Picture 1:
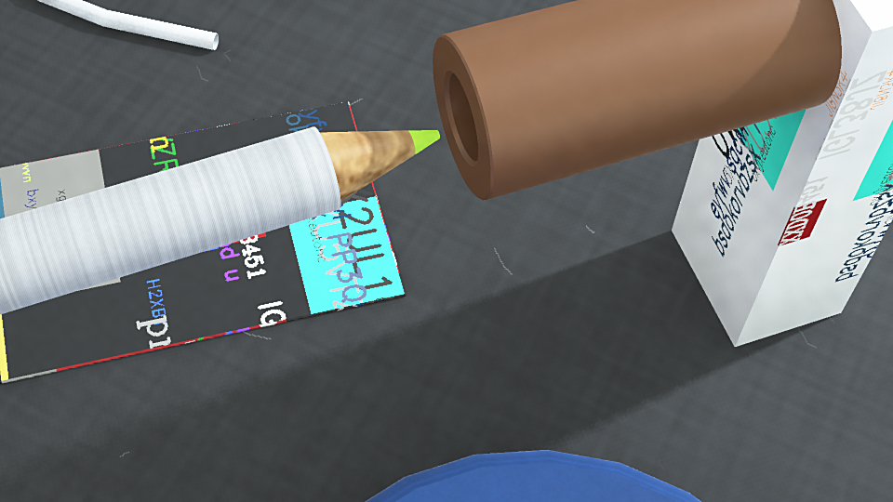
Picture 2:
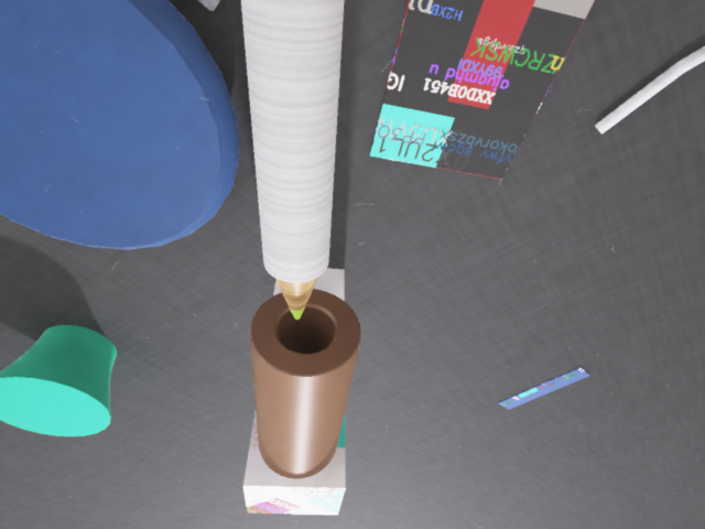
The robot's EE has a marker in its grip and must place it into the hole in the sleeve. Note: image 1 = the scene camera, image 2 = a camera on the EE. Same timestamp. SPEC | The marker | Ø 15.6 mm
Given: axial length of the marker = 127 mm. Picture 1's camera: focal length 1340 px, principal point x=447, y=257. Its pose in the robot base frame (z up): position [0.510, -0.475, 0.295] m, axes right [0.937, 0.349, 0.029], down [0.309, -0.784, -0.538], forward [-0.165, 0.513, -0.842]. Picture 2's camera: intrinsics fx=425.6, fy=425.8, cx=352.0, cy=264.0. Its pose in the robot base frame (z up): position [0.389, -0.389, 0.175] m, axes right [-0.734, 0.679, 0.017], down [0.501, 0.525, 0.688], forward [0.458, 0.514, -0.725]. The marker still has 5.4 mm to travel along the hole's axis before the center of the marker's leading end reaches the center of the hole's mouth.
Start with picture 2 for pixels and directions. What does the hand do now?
Tilt the marker's back end 2 degrees right, pivoting on its leading end. Move the marker 2.8 mm right and 0.8 mm farther from the camera. Then guide it straight in.
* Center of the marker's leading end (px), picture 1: x=438, y=134
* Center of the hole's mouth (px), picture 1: x=460, y=118
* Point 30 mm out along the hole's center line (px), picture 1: x=306, y=160
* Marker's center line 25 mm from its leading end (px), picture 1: x=309, y=173
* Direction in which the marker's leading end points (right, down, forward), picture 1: [0.93, -0.30, 0.23]
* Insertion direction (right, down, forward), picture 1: [0.94, -0.27, 0.21]
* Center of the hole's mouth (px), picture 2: x=306, y=327
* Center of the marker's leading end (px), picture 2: x=297, y=317
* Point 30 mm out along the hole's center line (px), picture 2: x=312, y=249
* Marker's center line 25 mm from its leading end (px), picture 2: x=296, y=249
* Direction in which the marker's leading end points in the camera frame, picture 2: [-0.08, 0.72, 0.69]
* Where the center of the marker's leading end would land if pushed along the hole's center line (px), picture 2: x=296, y=329
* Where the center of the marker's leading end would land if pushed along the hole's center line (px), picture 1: x=465, y=126
